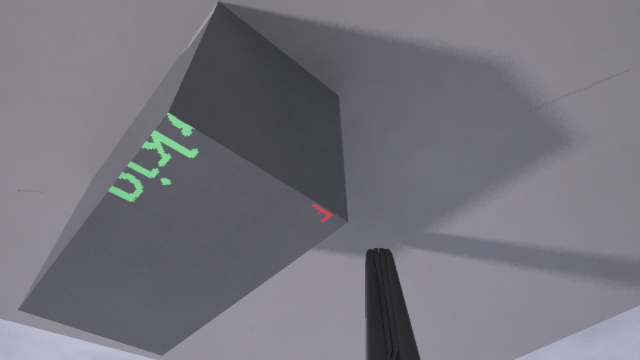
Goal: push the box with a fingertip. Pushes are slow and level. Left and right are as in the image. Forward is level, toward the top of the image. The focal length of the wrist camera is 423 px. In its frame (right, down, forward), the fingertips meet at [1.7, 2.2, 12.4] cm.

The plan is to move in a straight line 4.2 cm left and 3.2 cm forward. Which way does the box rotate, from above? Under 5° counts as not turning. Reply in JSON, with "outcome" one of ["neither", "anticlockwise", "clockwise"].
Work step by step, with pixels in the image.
The push goes from [377, 255] to [216, 174].
In the image, it goes mostly left.
The center of mass is at [187, 196]. Projected to the push's height, it's at [197, 164].
The push's line passes through the center of mass.
Pushing left, through the center of mass, slides it with almost no turn.
Answer: {"outcome": "neither"}

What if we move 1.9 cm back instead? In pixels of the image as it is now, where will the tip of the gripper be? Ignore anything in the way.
[372, 291]

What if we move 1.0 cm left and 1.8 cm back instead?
[340, 289]
